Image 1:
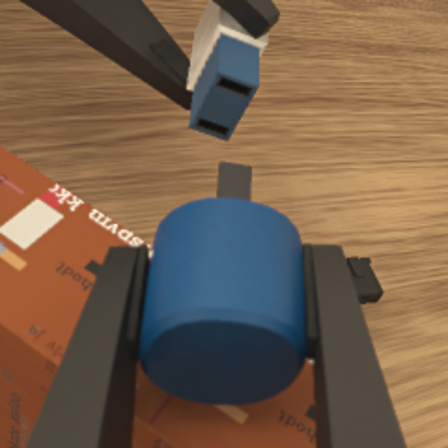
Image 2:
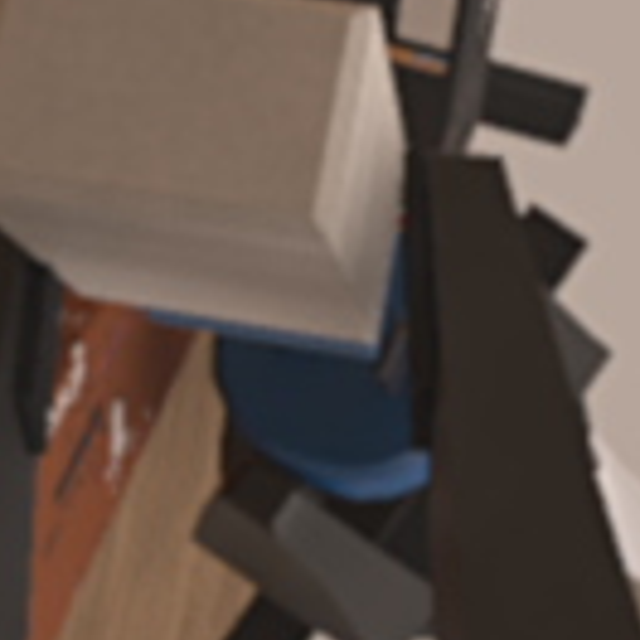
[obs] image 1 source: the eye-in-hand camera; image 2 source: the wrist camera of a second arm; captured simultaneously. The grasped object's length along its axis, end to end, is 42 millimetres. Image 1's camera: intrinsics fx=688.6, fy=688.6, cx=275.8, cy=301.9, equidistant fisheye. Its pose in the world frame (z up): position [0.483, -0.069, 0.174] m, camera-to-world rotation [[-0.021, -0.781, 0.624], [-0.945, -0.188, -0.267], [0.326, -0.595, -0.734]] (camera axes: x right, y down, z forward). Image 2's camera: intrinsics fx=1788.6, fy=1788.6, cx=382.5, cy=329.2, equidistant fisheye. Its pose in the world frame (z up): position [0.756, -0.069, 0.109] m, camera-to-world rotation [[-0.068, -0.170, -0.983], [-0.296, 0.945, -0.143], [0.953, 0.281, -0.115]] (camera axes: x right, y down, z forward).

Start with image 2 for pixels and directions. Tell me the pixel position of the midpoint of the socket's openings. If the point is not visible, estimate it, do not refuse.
x=275, y=279

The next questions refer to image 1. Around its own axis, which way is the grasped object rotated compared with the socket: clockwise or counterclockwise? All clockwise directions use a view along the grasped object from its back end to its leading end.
counterclockwise

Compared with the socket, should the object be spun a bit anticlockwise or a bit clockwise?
clockwise

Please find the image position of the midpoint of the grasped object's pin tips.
x=229, y=188

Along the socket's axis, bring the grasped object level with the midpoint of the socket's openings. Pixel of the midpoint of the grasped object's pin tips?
x=233, y=106

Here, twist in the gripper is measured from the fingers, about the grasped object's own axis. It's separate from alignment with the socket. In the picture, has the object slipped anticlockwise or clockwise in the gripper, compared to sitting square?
clockwise

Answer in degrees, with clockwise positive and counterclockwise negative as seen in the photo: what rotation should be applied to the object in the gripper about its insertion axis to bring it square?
-12.0°

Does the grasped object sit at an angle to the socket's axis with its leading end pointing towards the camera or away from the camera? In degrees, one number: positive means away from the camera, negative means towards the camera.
-0.6

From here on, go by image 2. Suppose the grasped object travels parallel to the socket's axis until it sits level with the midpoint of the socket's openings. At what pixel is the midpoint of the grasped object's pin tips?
x=297, y=259

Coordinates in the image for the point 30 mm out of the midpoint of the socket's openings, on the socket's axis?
x=313, y=340

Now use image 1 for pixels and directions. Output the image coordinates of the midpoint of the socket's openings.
x=223, y=108

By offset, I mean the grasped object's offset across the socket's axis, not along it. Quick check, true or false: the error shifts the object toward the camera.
True

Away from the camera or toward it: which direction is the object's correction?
Away from the camera.

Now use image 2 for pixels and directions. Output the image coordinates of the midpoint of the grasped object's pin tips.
x=330, y=321

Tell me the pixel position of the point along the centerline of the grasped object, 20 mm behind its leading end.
x=345, y=353

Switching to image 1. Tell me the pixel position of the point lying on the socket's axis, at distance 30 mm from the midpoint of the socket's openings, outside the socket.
x=217, y=194

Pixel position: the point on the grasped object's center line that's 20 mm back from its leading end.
x=225, y=263

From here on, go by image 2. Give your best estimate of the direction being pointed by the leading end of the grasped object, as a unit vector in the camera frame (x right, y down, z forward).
[-0.05, -0.17, -0.98]

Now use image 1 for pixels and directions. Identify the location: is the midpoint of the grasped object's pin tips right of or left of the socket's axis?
right
